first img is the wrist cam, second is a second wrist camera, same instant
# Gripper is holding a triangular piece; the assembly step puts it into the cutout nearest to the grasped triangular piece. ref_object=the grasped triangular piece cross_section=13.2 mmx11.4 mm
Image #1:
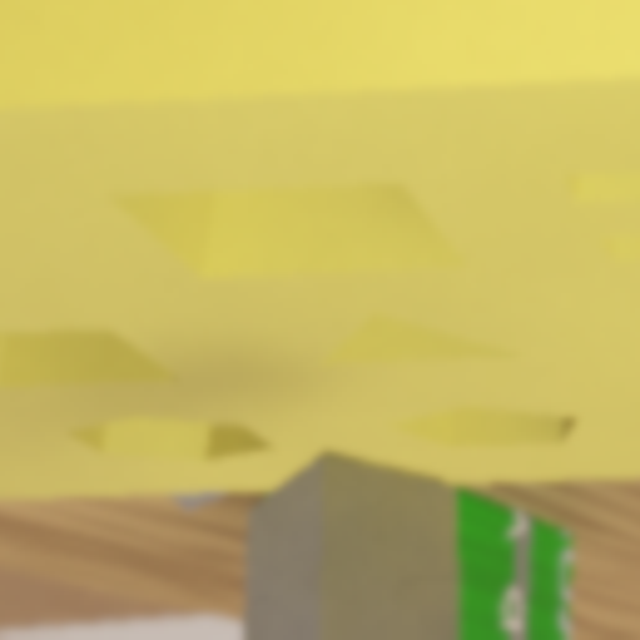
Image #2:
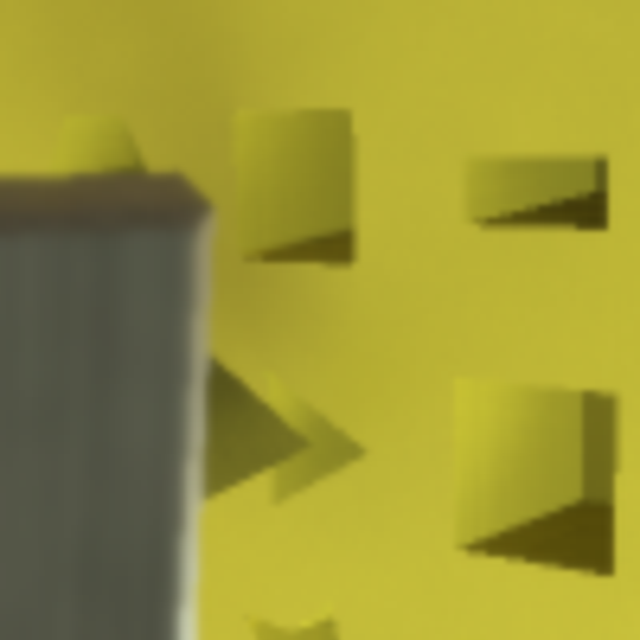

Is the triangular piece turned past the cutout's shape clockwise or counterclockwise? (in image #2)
clockwise
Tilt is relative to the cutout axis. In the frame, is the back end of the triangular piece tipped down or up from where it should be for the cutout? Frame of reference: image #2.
down
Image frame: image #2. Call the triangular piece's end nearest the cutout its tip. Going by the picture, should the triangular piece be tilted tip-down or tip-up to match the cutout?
tip-down
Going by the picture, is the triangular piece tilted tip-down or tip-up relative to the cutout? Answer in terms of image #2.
tip-up
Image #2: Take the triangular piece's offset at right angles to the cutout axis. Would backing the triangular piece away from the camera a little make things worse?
No
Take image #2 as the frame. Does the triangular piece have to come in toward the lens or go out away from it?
out
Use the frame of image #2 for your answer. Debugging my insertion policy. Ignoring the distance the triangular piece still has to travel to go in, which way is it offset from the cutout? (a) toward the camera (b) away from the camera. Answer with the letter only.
a
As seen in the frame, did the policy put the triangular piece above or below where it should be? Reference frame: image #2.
Above
